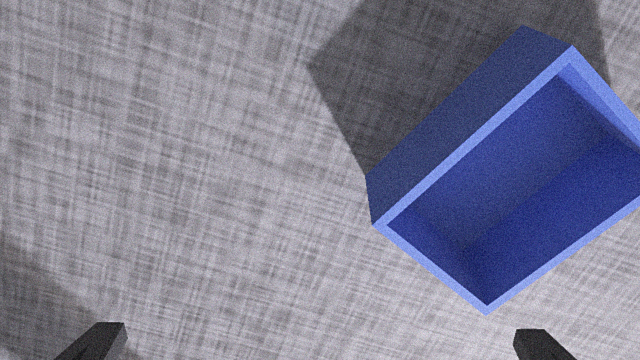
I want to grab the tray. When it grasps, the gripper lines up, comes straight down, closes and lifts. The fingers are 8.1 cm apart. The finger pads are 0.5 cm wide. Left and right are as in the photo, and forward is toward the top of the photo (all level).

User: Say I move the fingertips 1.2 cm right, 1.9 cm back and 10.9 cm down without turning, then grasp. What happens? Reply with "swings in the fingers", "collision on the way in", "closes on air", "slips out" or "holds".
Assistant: holds

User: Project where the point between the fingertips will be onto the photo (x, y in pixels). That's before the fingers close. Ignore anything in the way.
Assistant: (353, 180)

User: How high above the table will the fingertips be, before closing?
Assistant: 1.7 cm
